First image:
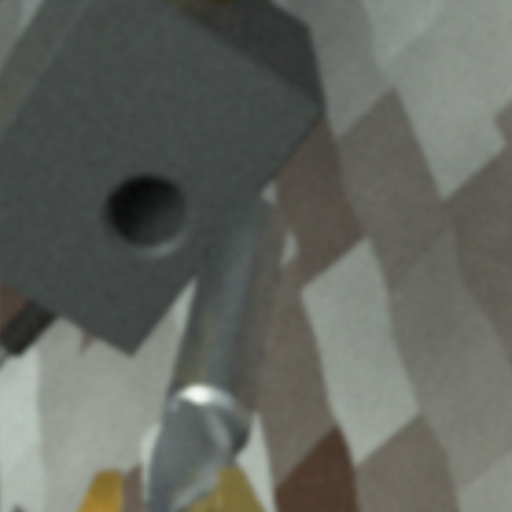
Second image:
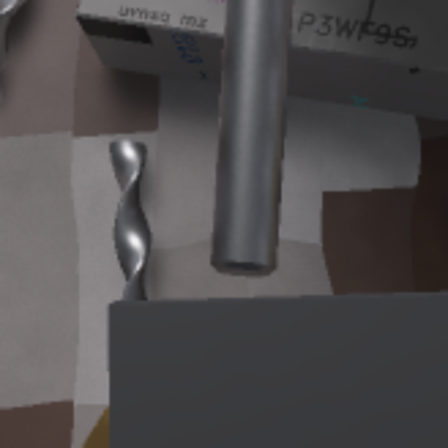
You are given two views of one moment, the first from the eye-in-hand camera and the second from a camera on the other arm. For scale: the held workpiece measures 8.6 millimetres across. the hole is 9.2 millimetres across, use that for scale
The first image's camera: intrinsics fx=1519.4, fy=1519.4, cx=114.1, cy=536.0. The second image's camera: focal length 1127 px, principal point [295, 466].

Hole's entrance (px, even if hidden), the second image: [319, 333]
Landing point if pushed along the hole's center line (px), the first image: [244, 187]
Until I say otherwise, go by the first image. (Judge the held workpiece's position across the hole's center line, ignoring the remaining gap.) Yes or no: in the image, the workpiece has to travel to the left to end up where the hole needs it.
Yes
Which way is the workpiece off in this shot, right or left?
It's off to the right.
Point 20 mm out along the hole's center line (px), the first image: [148, 302]
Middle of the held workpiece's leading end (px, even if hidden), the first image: [249, 226]
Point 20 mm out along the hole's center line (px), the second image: [314, 174]
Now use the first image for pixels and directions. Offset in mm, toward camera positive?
3.0 mm
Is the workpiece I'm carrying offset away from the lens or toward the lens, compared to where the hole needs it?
It's offset toward the lens.
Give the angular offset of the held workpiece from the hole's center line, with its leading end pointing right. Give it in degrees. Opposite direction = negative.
9
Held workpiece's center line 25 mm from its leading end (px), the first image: [223, 344]
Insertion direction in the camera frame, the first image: [0.01, -0.63, 0.77]
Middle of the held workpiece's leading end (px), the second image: [243, 273]
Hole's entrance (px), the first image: [148, 216]
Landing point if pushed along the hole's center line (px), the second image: [244, 346]
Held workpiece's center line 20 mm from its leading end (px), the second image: [252, 117]
